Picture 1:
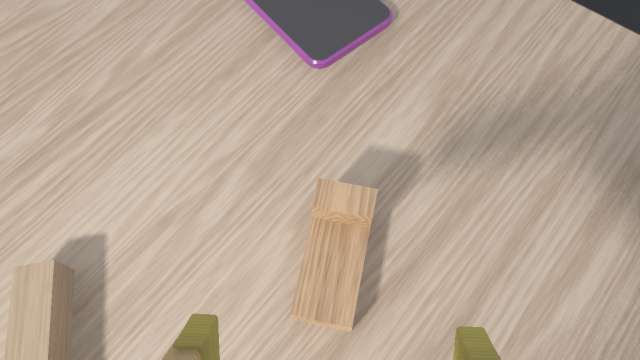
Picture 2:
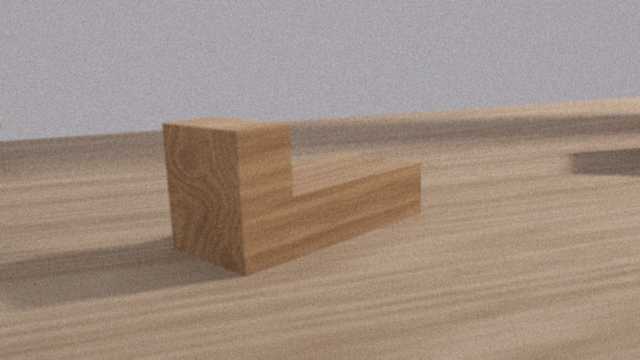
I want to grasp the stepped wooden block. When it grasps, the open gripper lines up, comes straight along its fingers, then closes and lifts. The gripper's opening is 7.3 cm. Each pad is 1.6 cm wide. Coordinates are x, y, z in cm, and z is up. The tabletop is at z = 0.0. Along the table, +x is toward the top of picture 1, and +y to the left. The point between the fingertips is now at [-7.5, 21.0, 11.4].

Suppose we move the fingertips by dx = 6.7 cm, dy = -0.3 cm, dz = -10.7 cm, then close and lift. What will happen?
It's held firmly, and lifts cleanly.

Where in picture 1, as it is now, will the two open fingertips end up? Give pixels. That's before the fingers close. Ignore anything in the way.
[275, 239] and [400, 244]

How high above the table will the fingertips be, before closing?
0.7 cm
